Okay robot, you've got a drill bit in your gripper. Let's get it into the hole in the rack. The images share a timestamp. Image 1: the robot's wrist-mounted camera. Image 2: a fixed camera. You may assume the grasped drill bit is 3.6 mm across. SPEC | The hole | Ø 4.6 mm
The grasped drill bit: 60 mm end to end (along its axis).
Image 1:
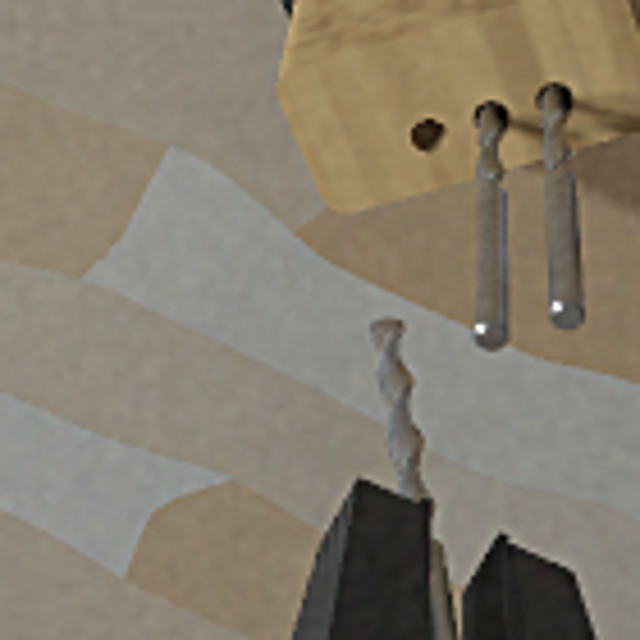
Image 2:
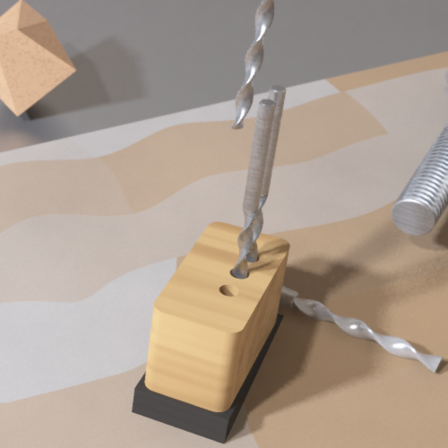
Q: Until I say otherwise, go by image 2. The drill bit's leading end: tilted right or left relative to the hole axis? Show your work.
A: Leading end at (237, 127)
20 mm back along its center line: (259, 36)
If it were straight, that would be at (250, 38)
The difference has a component of 8.4 px right
At about 5.03 px/mm, that's 8.4 / 5.03 = 1.7 mm
Its back end leans asin(1.7 / 20) = 5° that way, so its leading end points left
=> Left
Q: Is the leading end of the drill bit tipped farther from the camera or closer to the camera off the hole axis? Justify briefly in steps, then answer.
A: Leading end at (237, 127)
20 mm back along its center line: (259, 36)
If it were straight, that would be at (250, 38)
The difference has a component of 4.3 px farther from the camera
At about 1.93 px/mm, that's 4.3 / 1.93 = 2.2 mm
Its back end leans asin(2.2 / 20) = 6° that way, so its leading end points closer to the camera
=> Closer
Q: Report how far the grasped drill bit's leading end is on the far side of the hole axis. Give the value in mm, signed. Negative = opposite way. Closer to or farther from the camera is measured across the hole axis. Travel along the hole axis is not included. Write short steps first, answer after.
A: Image 2: leading end at (237, 127), hole at (229, 290)
Image 1: leading end at (387, 324), hole at (429, 136)
Let g be the gap along the axis, d the offset away from image 2's camera, and s the offset to the right in image 2
s ≈ -3.6 mm
In image 2 it looks 34.2 mm out along the axis: 0.82 g + 0.57 d = 34.2
In image 1 it looks 19.2 mm out along the axis: 0.5 g - 0.51 d + 0.7 s = 19.2
Solving: g = 42.4 mm, d = -1.0 mm
=> -1.0
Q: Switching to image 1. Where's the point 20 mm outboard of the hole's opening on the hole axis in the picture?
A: (424, 225)
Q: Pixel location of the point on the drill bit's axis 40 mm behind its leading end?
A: (432, 608)
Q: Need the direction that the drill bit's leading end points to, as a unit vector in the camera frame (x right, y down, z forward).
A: [-0.13, -0.53, 0.84]
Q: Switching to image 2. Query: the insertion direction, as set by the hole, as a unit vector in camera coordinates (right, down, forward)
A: [-0.03, 0.83, 0.55]
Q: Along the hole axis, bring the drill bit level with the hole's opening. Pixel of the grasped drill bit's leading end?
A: (212, 291)
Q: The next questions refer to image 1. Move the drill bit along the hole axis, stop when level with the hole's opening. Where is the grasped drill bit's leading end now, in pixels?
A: (404, 118)
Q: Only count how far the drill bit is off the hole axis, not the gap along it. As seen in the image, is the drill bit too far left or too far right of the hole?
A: Too far left
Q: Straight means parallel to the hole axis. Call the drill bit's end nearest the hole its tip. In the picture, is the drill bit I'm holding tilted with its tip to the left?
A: Yes
